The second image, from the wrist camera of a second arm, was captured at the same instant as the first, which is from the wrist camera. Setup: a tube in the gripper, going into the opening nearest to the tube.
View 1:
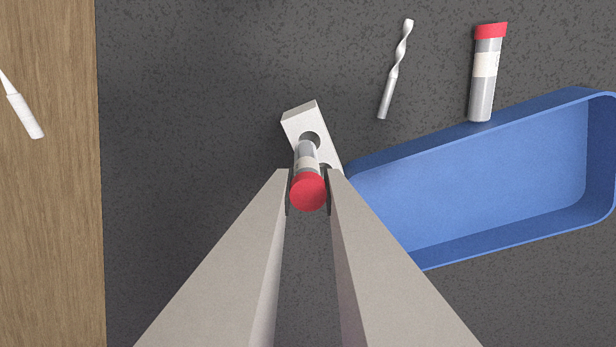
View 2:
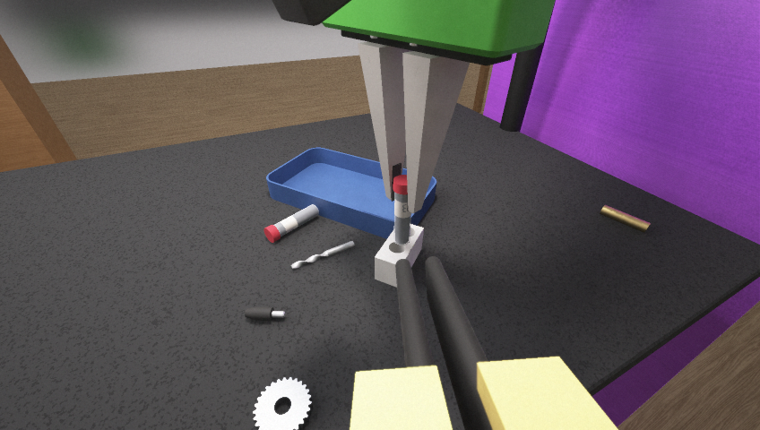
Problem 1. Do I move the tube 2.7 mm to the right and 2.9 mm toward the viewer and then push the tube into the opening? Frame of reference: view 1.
Yes. It's already straight, so go ahead.
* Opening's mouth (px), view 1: (309, 141)
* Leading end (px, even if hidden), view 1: (305, 149)
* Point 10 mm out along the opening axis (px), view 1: (309, 146)
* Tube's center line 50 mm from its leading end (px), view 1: (307, 181)
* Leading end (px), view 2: (401, 240)
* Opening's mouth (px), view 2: (397, 247)
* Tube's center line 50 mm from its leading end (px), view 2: (403, 195)
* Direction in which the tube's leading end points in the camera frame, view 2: [0.01, 0.81, 0.58]
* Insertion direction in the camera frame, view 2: [-0.01, 0.80, 0.60]
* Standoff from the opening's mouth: 8.4 mm
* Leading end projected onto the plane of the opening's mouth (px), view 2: (401, 247)
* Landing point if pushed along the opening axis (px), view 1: (305, 145)
